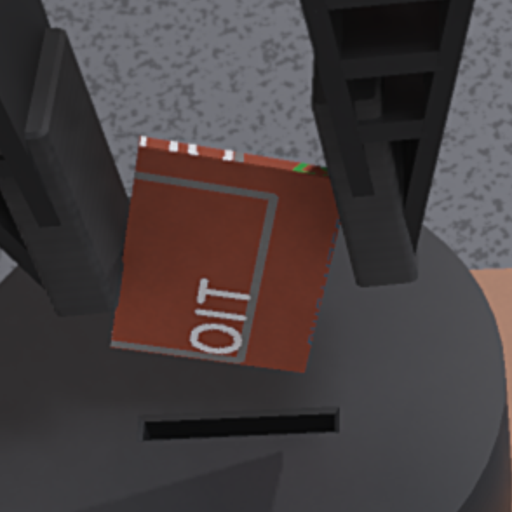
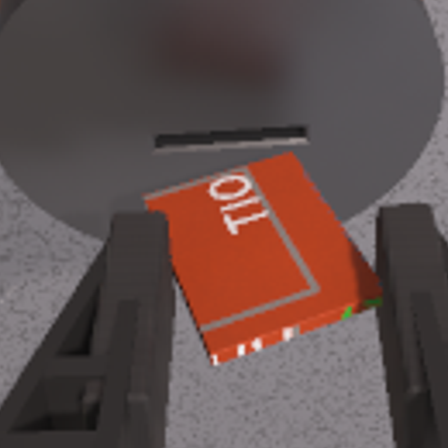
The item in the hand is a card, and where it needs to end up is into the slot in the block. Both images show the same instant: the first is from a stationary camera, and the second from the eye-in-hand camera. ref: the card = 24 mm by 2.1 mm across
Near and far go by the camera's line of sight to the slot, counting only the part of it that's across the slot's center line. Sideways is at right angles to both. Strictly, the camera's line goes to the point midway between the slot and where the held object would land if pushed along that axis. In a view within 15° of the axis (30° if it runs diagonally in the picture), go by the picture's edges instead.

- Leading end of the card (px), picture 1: (209, 355)
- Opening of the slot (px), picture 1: (238, 424)
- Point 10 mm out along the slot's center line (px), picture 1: (226, 380)
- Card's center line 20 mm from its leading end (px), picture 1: (231, 236)
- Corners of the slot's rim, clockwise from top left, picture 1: (143, 419), (334, 410), (334, 429), (141, 437)
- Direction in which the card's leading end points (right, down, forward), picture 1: [-0.30, 0.69, 0.66]
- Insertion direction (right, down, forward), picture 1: [-0.03, 0.55, 0.83]
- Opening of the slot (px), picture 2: (230, 139)
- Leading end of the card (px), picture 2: (219, 177)
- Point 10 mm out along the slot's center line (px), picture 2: (233, 187)
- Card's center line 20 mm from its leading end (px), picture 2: (267, 264)
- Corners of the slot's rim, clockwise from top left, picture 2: (153, 138), (305, 128), (305, 140), (155, 150)
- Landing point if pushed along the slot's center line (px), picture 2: (216, 125)
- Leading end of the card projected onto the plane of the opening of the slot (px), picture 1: (223, 403)
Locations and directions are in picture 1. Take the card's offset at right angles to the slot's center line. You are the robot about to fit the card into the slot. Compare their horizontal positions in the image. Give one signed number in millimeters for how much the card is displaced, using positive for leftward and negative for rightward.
+1 mm
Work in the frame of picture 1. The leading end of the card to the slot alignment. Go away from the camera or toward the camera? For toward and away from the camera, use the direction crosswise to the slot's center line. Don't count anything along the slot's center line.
Toward
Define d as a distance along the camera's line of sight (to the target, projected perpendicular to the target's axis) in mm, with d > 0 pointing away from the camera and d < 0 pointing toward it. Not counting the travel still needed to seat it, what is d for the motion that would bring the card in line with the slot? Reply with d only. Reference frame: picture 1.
-4
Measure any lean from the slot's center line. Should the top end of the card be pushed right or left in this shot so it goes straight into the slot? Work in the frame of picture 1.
Left.
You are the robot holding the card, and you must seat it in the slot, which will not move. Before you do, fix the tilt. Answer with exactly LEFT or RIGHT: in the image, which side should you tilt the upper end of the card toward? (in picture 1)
LEFT
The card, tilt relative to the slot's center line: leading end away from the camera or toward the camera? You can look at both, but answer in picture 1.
Toward
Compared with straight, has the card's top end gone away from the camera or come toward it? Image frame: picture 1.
Away
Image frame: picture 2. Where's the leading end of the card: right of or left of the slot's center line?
Left
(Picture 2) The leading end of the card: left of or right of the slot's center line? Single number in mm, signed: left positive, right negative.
+2
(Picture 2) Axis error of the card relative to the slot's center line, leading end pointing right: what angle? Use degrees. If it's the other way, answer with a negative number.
-17
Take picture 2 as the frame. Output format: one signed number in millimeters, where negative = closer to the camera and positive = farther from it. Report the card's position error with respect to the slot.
-3
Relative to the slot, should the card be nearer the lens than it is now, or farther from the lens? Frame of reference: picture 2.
Farther
